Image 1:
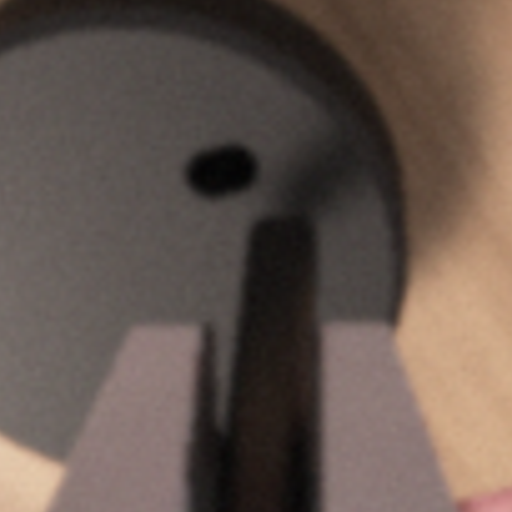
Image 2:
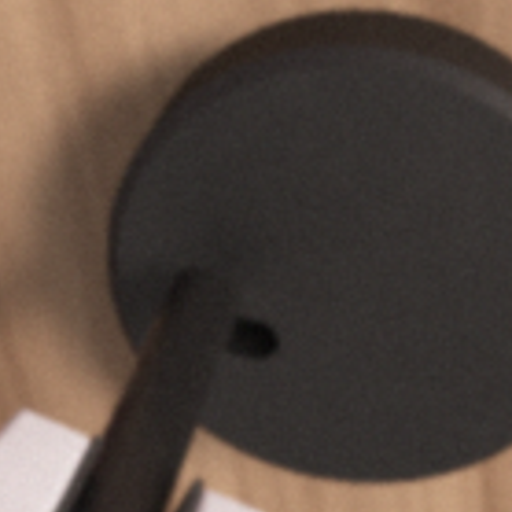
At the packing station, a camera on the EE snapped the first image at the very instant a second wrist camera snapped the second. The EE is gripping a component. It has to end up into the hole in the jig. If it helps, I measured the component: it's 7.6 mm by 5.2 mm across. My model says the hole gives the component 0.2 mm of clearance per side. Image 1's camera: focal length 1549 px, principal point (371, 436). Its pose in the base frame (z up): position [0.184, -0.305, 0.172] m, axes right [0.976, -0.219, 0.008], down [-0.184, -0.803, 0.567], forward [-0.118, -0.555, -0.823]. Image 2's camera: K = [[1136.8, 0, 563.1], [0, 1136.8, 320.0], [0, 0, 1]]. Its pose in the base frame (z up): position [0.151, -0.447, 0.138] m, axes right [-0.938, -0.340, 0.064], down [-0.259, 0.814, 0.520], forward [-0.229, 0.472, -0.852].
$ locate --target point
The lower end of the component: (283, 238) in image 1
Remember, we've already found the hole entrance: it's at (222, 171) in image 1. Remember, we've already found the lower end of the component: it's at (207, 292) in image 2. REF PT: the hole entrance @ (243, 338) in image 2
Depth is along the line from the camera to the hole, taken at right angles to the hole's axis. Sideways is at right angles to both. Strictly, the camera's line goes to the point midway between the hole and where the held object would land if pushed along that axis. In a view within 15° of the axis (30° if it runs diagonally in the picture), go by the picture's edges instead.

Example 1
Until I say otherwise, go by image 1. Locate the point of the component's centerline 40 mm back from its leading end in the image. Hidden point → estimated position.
(264, 458)
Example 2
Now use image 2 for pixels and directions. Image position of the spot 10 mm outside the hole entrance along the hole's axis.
(228, 387)
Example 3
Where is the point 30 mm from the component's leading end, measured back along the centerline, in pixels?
(138, 462)
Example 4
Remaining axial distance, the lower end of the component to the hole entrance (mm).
3.6 mm
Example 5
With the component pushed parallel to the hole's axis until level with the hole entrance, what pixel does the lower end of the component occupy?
(213, 277)
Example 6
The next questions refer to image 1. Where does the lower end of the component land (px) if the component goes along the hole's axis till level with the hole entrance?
(284, 222)
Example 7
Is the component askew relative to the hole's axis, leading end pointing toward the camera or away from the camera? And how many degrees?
0.0 degrees
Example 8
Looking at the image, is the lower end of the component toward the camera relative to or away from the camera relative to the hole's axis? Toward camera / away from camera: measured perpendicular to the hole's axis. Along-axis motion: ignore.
away
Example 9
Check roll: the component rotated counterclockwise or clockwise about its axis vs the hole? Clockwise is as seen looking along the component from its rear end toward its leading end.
clockwise
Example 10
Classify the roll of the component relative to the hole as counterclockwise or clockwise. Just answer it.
clockwise
